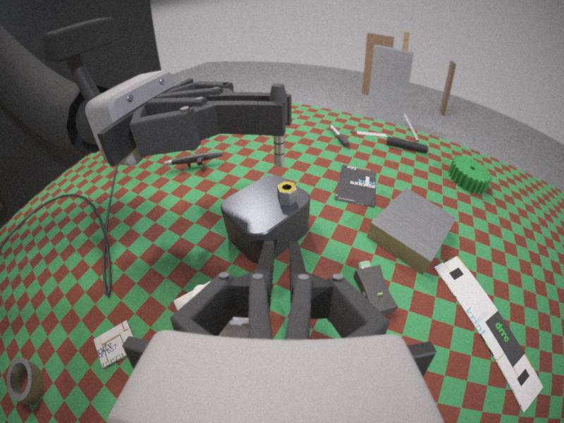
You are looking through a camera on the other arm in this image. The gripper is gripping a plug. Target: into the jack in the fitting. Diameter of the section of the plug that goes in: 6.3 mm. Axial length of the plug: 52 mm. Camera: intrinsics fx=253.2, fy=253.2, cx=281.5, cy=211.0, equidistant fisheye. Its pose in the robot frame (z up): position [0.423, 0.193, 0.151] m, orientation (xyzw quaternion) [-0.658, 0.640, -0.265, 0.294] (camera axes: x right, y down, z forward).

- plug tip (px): (279, 164)
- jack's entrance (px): (286, 187)
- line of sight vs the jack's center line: 52°
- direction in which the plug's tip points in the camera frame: [0.01, 0.71, 0.71]
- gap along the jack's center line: 20.2 mm
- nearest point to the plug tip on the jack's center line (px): (286, 162)
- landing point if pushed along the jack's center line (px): (280, 190)

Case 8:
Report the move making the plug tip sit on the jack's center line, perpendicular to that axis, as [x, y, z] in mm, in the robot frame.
[3.2, -4.2, 0.0]

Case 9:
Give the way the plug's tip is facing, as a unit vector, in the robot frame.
[0.02, 0.02, -1.00]

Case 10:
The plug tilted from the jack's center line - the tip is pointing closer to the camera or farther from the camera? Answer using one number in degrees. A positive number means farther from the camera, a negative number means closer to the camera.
1

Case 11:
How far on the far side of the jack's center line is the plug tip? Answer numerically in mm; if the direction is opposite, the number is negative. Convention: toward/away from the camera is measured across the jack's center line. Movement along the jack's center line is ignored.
-3.0

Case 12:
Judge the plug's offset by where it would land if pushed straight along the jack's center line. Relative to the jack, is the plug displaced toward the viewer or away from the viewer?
Toward the viewer

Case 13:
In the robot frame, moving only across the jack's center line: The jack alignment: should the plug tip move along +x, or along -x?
+x
